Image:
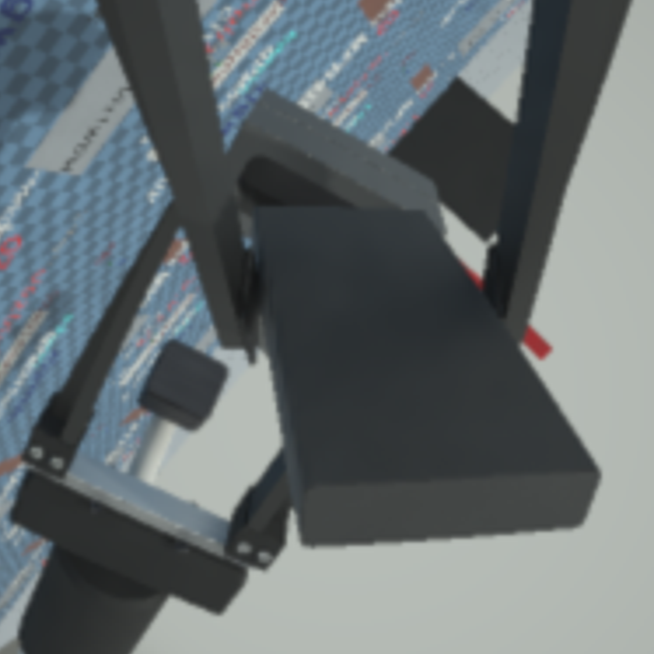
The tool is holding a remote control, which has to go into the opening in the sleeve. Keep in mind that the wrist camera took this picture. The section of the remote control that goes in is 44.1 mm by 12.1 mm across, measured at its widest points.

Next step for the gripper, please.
Tilt the remote control's rear end 11° left, pivoting on its tip. Turn it 25° clockwise, as seen from its rear end. Move the remote control 5.0 mm left and 2.4 mm farther from the camera. Then slide it straight in.
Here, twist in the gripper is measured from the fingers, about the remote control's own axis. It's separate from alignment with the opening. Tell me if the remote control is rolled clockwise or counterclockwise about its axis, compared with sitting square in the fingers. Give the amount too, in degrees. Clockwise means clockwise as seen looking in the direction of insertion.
clockwise, 7°
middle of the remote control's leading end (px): [339, 229]
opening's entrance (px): [320, 221]
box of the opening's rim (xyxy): [224, 149, 416, 289]
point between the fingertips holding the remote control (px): [371, 326]
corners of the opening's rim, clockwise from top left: [253, 149], [416, 240], [383, 289], [224, 203]
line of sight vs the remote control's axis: 24°
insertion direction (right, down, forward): [0.02, -0.54, 0.84]
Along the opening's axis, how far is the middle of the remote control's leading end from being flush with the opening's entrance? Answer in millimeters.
Unclear at this size: about 0 to 16 mm. A closer look would settle it.
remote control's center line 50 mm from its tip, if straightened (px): [332, 322]
